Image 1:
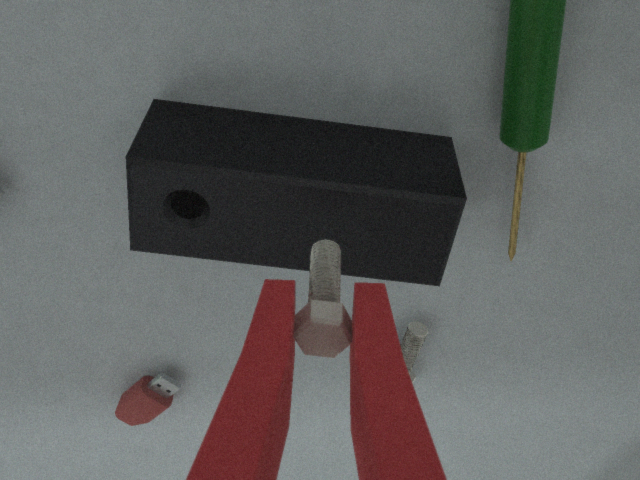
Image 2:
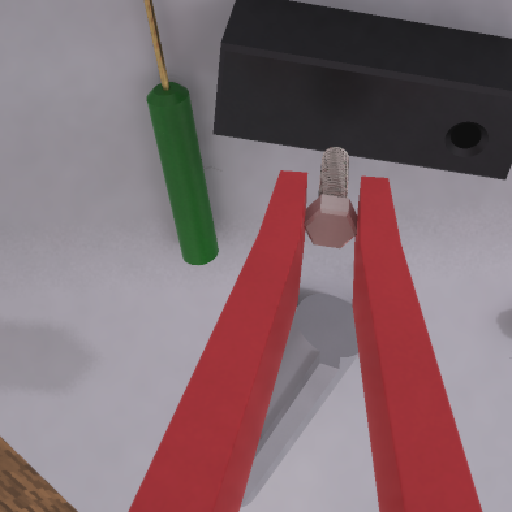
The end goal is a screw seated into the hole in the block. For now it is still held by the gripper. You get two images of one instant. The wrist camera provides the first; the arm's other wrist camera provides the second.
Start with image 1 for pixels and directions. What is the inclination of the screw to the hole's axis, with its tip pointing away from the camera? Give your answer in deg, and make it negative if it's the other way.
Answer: -1
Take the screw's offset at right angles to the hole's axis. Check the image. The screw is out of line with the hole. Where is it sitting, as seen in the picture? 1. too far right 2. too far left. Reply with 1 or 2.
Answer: 1
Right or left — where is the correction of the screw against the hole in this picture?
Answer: Left
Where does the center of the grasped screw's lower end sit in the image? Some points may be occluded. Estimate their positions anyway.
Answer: [325, 250]
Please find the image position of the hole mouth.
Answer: [186, 209]
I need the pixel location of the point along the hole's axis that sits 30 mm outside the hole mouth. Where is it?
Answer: [155, 306]
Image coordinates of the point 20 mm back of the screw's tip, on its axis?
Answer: [323, 322]
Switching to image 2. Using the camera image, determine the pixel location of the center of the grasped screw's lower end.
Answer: [335, 157]
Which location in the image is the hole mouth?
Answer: [466, 139]
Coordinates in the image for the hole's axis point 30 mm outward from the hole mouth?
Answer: [481, 226]
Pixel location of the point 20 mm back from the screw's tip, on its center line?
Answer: [331, 216]
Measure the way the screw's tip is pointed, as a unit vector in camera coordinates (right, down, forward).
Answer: [0.03, -0.56, 0.82]
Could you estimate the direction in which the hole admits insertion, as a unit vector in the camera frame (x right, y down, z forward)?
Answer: [0.03, -0.58, 0.81]
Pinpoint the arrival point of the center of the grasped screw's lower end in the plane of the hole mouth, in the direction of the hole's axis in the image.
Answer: [337, 127]
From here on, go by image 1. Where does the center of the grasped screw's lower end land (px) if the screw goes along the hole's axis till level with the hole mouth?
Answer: [327, 217]
